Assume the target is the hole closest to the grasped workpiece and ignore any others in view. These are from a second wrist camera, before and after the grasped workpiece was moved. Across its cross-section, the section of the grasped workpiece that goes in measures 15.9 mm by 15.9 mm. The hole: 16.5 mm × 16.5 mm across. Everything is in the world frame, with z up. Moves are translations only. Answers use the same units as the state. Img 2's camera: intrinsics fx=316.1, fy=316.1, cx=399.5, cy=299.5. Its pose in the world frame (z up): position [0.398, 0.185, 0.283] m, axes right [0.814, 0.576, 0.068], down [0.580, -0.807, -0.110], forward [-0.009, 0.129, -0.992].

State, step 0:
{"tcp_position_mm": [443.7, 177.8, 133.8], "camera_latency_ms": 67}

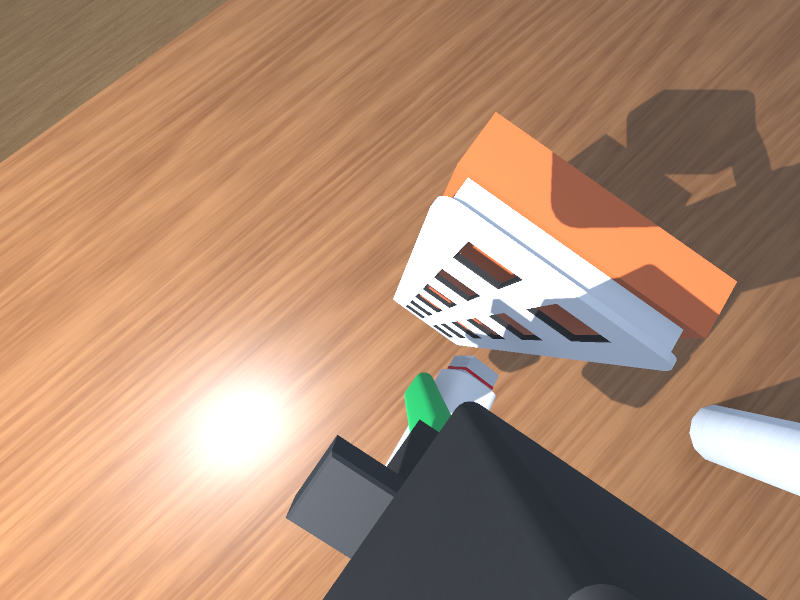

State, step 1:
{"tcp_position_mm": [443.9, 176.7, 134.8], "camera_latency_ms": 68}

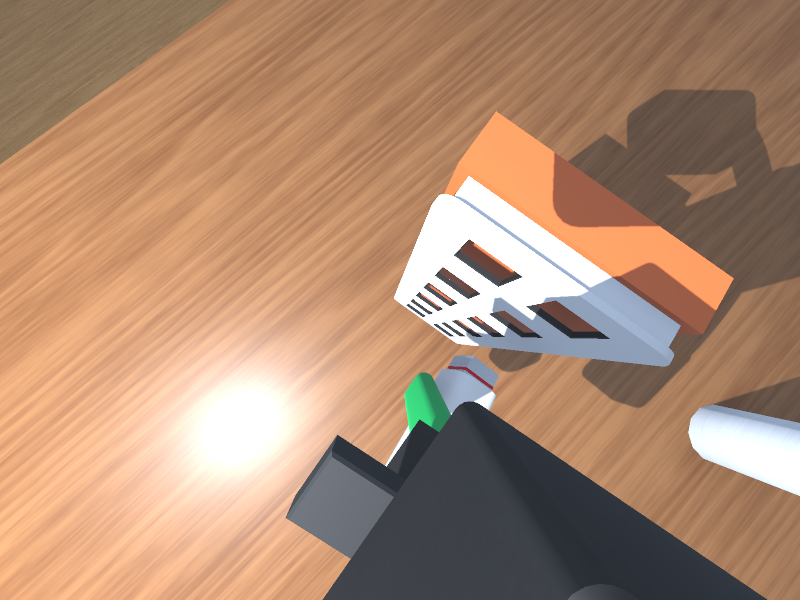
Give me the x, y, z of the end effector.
[443.9, 176.7, 134.8]
